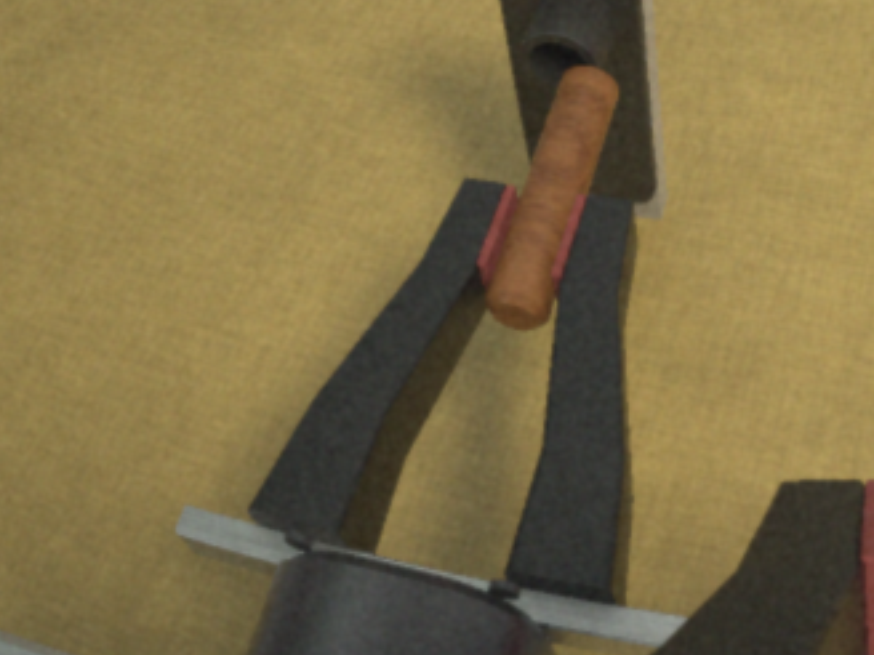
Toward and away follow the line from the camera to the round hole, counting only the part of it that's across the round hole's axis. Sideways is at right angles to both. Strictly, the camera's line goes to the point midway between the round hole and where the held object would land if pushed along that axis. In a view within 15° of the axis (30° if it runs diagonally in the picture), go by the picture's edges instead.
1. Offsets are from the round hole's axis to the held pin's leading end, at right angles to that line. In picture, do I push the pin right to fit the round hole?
No
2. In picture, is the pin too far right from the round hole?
Yes
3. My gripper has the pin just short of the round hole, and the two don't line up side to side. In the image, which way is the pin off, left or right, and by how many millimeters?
Right, 8.2 mm
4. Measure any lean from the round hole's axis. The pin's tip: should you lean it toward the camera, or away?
away
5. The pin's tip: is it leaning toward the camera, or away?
toward
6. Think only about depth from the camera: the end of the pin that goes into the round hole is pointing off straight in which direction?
Toward the camera
